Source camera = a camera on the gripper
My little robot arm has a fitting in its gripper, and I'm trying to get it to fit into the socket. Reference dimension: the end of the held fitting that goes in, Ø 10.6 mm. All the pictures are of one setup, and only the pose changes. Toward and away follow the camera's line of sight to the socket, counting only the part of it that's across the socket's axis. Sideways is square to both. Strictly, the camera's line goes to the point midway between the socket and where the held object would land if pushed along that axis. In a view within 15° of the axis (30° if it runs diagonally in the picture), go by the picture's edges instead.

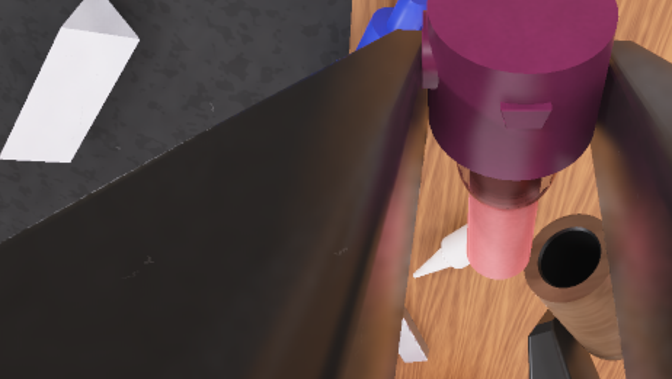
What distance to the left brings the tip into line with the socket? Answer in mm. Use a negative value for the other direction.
-8.6
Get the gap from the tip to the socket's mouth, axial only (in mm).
9.0

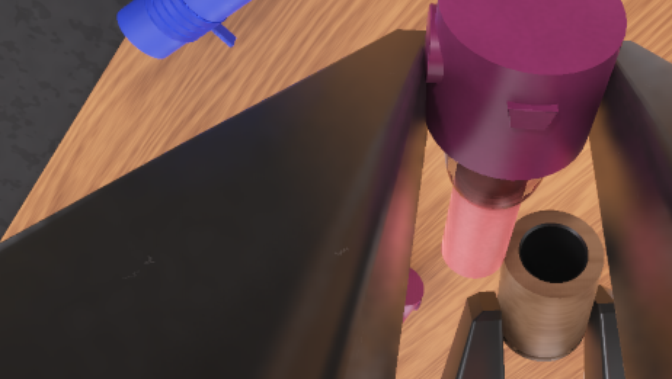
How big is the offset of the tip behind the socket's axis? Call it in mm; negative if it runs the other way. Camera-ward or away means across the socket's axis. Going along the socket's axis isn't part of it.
-2.4
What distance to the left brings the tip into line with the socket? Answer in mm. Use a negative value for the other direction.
-13.3
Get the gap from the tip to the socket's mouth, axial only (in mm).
0.7

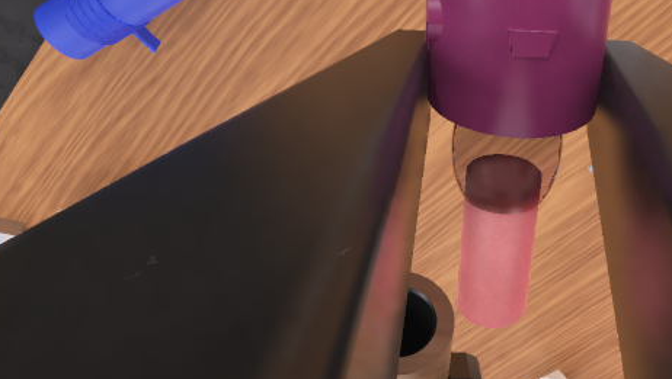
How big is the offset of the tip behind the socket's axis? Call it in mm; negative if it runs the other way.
2.9
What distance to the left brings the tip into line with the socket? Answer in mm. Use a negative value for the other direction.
13.7
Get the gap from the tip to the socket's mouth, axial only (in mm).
2.0

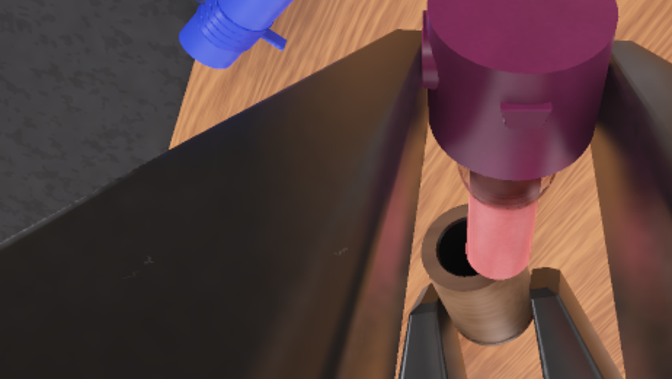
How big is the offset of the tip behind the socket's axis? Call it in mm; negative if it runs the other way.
-5.1
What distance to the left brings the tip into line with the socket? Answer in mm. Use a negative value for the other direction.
4.1
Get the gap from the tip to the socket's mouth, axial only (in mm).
3.0

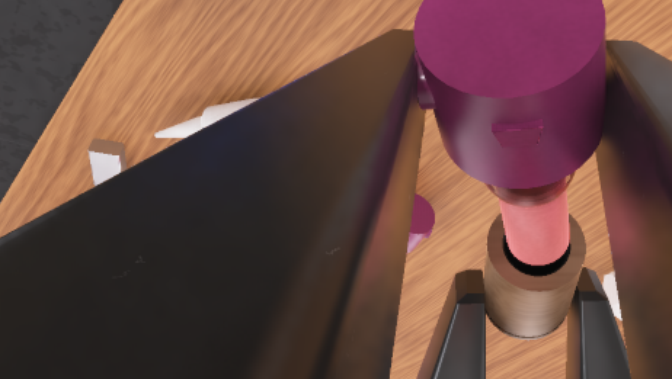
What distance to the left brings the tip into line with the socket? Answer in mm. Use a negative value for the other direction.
0.1
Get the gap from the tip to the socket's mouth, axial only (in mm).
2.5
